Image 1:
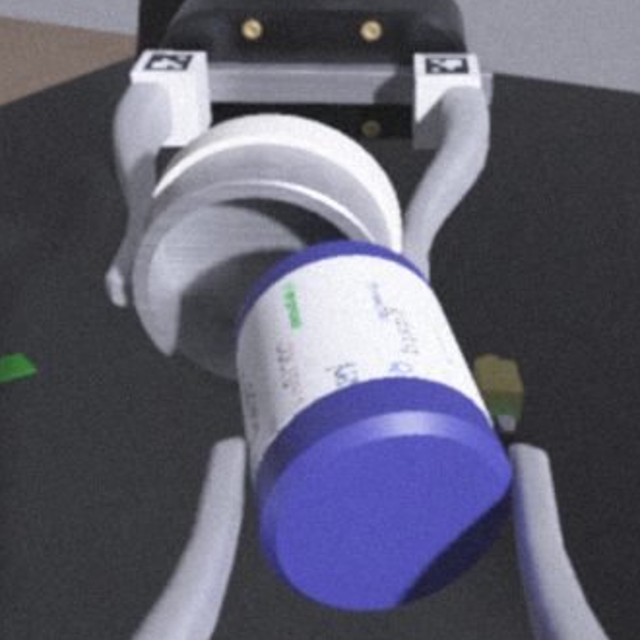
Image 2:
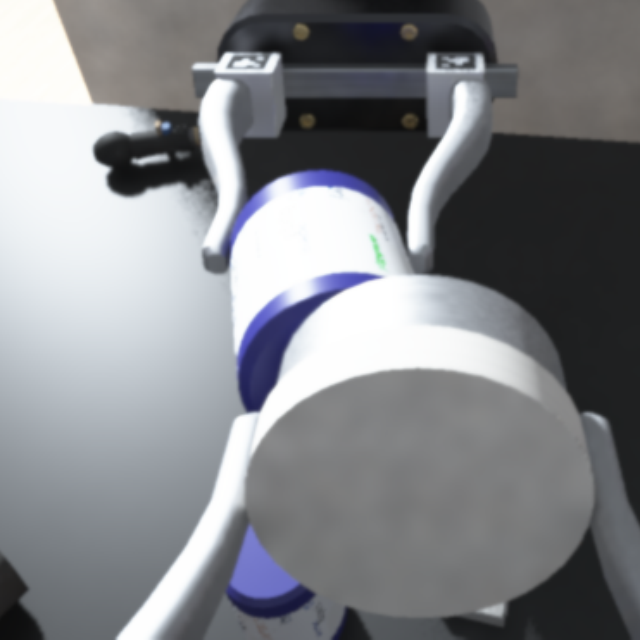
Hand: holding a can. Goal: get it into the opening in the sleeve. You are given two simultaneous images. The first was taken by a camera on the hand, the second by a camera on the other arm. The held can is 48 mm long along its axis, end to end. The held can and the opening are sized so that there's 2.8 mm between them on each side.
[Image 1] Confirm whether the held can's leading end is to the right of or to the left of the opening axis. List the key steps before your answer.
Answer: Leading end at (335, 320), opening at (261, 295)
Gap along the axis ≈ 4.9 mm
Pushed straight in, it lands at (336, 304)
Its miss has a component of 76.1 px to the right
Scale that way ≈ 5.31 px/mm
Offset = 76.1 / 5.31 = 14.3 mm
Final answer: right

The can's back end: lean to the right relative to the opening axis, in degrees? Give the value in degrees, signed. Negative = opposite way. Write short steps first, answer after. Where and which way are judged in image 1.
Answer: Leading end at (335, 320)
30 mm back along its center line: (367, 437)
If it were straight, that would be at (322, 440)
The difference has a component of 44.6 px to the right
At about 6.38 px/mm, that's 44.6 / 6.38 = 7.0 mm
Its back end leans asin(7.0 / 30) = 13° that way, so its leading end points to the left
Final answer: +13

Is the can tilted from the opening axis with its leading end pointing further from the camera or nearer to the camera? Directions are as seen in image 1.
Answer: further
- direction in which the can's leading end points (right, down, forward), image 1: [-0.20, -0.40, 0.89]
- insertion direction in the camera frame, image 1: [0.03, -0.42, 0.91]
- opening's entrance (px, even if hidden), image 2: (421, 390)
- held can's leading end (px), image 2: (343, 379)
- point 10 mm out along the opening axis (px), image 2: (422, 352)
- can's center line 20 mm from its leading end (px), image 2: (329, 311)
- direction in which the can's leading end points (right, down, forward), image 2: [0.24, 0.42, -0.87]
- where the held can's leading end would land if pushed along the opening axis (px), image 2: (340, 398)
